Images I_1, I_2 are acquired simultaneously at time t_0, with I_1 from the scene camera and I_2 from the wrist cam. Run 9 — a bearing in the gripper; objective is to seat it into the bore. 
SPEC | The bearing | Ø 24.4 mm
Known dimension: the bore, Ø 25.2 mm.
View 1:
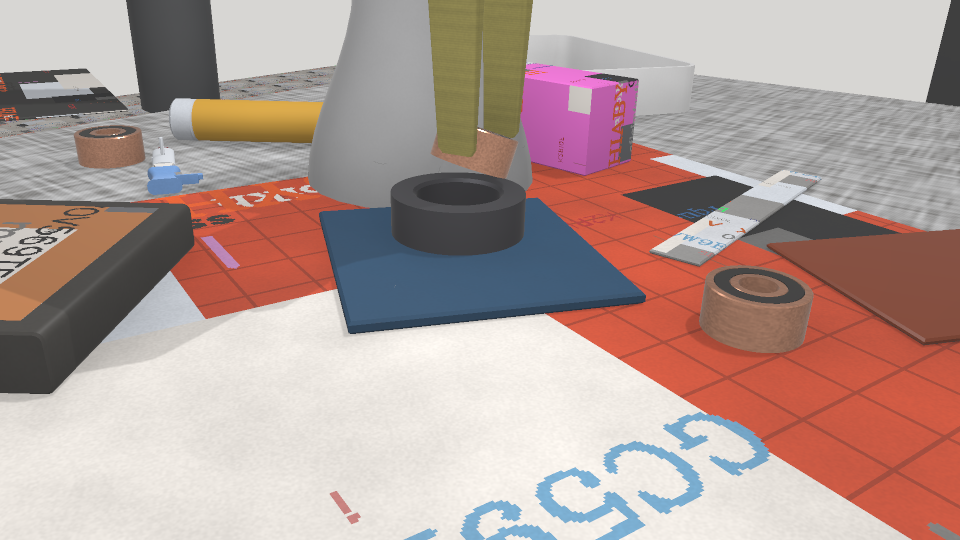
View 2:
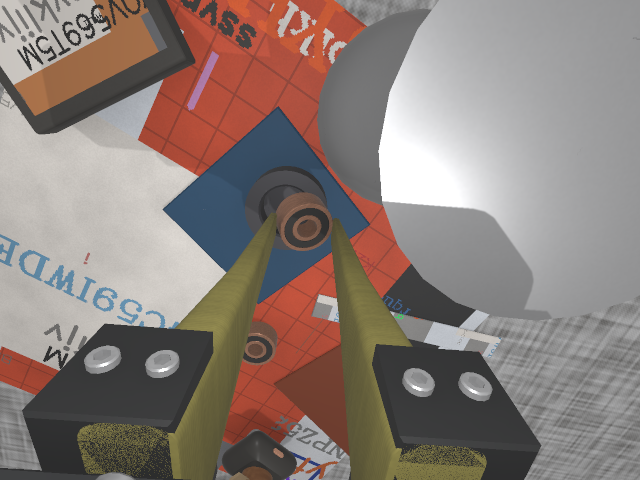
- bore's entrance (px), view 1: [458, 191]
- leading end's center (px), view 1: [468, 165]
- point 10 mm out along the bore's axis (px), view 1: [459, 158]
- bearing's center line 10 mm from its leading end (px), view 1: [478, 133]
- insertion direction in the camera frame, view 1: [-0.03, 0.92, 0.39]
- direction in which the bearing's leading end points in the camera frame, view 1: [-0.31, 0.93, 0.19]
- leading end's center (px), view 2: [300, 216]
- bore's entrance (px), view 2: [286, 212]
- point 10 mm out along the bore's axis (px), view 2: [284, 218]
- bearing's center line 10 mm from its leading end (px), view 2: [306, 226]
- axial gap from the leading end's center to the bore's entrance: 6 mm
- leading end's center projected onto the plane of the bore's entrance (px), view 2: [301, 212]
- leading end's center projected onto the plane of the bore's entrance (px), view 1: [468, 184]
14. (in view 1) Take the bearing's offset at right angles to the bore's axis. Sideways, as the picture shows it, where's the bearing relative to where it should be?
Too far right
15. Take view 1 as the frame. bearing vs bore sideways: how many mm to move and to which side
3 mm, left
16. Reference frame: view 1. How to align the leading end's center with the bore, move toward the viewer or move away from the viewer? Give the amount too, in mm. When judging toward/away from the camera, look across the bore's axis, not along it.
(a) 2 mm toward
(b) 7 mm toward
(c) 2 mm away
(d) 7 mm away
b
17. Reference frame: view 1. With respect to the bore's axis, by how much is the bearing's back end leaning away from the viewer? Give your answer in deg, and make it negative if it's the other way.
+11
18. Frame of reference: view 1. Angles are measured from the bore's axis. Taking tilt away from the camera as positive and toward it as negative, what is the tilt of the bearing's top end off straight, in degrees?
+11°
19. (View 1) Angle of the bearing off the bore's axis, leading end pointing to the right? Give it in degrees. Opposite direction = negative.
-17
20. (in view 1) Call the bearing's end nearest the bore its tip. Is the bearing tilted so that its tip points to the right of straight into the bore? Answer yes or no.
no
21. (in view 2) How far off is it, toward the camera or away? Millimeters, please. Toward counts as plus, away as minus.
+1 mm
